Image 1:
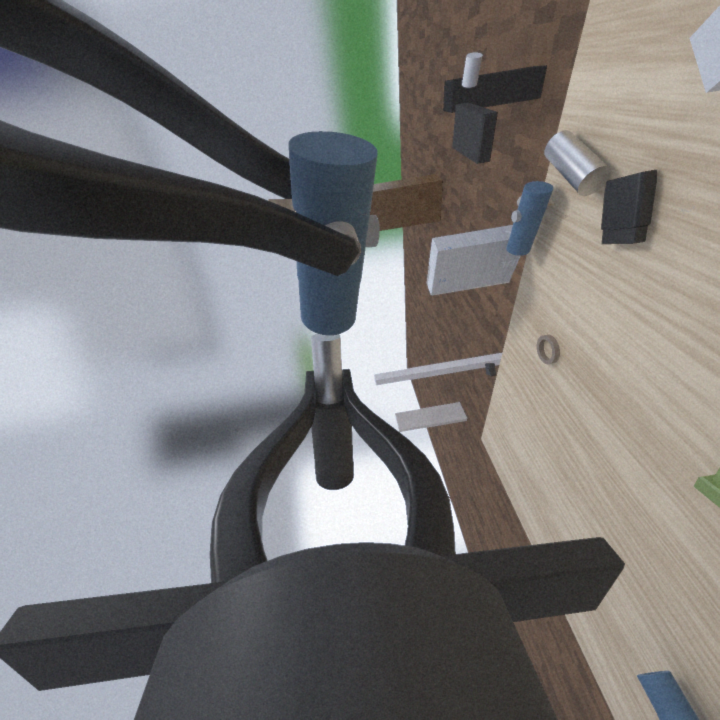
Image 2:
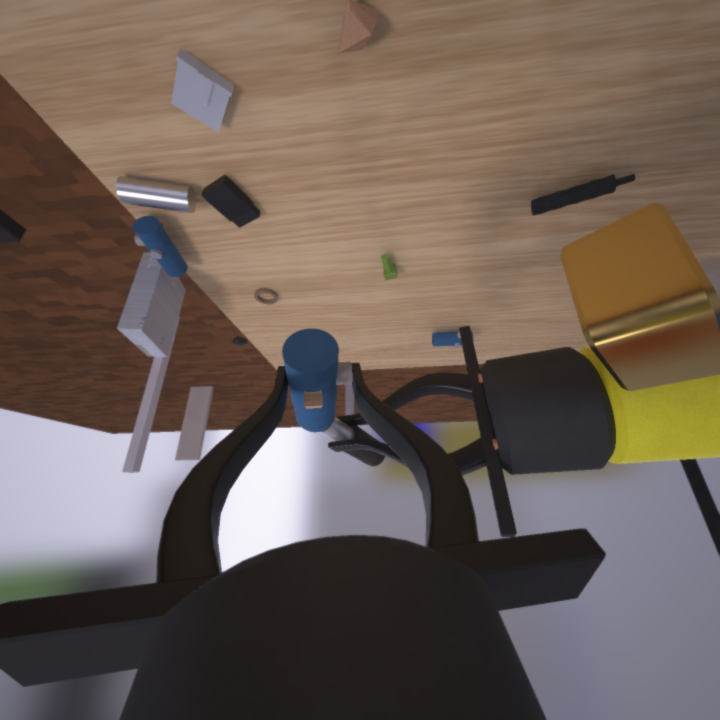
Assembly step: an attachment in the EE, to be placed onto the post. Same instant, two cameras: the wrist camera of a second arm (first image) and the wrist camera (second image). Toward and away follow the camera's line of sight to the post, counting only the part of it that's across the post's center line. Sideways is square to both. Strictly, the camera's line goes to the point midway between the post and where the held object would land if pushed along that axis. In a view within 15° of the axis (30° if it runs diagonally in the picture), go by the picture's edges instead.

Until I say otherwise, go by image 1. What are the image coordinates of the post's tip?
x=325, y=336

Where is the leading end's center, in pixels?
x=328, y=315

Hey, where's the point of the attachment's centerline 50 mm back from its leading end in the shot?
x=333, y=166

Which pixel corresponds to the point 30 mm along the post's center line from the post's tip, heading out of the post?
x=320, y=253

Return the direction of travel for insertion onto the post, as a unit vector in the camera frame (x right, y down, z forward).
[0.02, 0.93, 0.38]

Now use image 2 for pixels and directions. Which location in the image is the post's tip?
x=323, y=421

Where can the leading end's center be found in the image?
x=315, y=413

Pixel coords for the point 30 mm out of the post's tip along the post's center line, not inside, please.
x=289, y=400

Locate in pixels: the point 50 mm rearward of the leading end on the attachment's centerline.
x=311, y=356

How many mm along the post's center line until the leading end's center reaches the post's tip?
8.1 mm

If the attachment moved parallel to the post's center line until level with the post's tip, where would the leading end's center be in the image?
x=324, y=418

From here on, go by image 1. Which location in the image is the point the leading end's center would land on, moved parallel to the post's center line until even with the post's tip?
x=329, y=336

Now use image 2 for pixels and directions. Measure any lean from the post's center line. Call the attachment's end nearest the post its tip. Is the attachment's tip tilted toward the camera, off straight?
No.

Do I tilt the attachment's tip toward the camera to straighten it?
Yes.

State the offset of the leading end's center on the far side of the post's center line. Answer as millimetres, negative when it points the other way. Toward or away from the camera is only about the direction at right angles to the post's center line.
+0.6

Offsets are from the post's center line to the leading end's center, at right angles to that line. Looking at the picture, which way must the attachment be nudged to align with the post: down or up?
Down

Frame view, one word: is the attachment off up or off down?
up

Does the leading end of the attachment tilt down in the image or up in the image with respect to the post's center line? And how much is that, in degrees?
Down, 19.9°

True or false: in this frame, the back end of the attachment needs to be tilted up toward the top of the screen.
False
